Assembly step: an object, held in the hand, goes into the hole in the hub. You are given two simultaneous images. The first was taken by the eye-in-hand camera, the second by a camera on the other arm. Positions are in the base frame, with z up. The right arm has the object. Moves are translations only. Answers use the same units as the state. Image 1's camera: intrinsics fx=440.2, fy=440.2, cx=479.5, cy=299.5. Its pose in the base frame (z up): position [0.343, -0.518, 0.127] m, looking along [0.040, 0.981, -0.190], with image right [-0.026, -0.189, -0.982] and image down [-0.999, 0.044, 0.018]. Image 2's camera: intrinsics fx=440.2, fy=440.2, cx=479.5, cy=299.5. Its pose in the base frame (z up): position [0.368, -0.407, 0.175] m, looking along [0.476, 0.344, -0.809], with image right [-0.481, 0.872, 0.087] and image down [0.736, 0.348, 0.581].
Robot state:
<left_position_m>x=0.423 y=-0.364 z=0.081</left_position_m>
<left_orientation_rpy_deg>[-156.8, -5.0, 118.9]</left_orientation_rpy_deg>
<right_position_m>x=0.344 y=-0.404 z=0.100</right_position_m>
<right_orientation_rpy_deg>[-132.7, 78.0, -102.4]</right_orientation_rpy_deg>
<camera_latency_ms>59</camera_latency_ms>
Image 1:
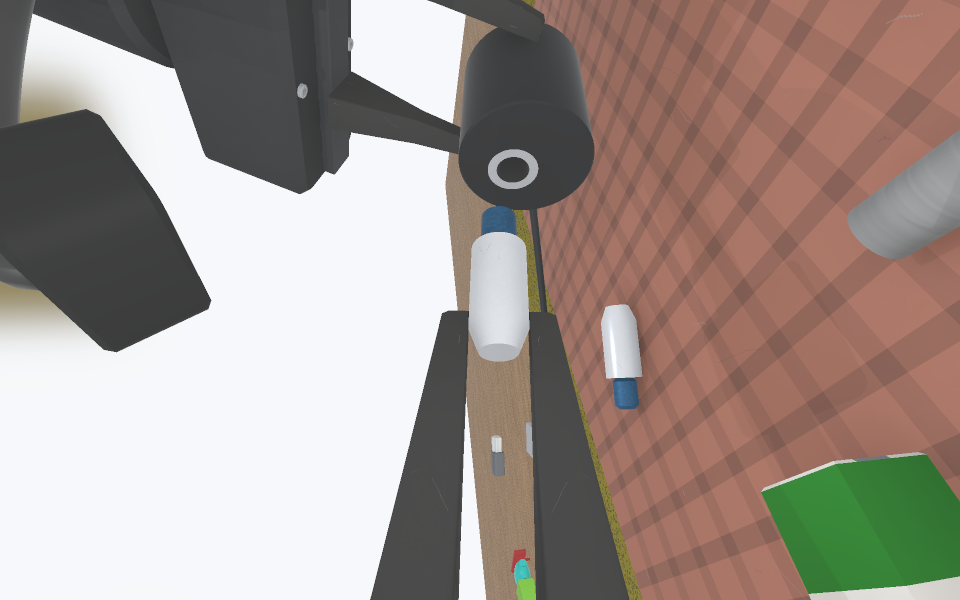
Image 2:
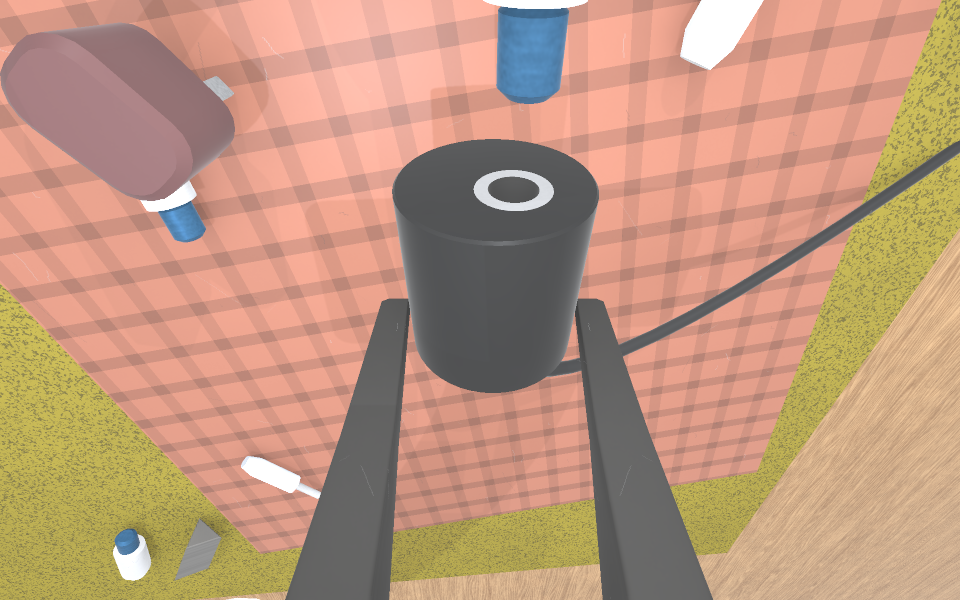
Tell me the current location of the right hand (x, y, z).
x=0.344 y=-0.404 z=0.100

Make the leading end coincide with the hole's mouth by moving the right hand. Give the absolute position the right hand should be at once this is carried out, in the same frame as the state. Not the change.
x=0.361 y=-0.395 z=0.092
